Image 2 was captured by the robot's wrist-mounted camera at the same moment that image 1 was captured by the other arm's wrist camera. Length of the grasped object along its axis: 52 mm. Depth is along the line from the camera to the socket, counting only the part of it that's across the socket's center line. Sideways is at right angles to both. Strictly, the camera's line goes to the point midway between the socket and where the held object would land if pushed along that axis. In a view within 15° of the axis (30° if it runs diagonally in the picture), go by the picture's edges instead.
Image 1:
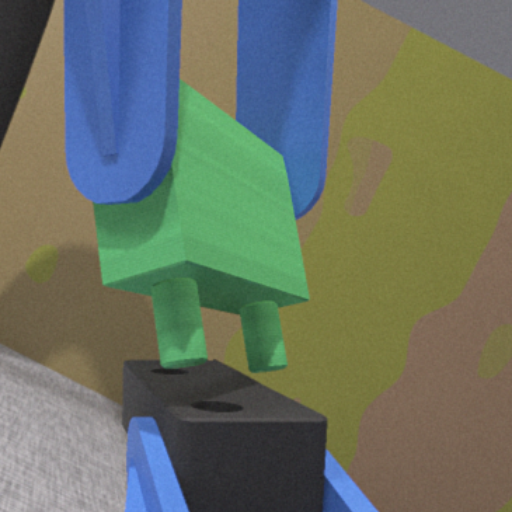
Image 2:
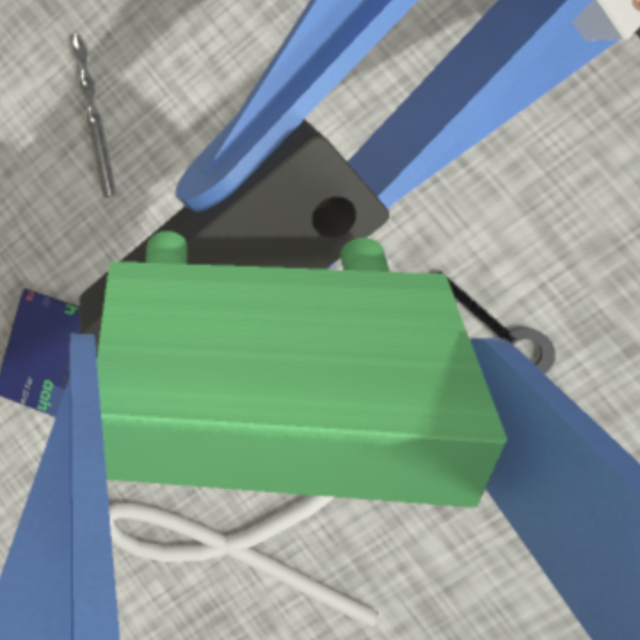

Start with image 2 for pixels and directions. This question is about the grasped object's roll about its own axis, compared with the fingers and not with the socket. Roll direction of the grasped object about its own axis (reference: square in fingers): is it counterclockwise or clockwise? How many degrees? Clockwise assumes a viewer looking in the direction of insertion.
counterclockwise, 4.4 degrees
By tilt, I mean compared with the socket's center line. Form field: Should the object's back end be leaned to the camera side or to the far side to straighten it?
The back end should be leaned 9.5° to the camera side.
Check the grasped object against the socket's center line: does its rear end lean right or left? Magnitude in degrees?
left, 14.5 degrees
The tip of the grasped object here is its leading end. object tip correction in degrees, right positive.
-14.5
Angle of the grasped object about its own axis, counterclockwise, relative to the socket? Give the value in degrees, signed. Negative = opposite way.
-41.4
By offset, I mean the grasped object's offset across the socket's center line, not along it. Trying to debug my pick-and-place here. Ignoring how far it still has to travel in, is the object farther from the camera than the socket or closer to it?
Closer
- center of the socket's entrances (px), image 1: (189, 386)
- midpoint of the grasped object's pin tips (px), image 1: (231, 368)
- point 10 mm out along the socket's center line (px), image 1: (191, 339)
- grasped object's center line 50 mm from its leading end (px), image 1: (195, 141)
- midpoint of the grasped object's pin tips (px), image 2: (262, 248)
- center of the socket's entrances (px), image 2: (260, 275)
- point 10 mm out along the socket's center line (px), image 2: (272, 297)
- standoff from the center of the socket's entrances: 4.7 mm
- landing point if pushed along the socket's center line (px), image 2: (257, 239)
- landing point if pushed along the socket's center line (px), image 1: (230, 390)
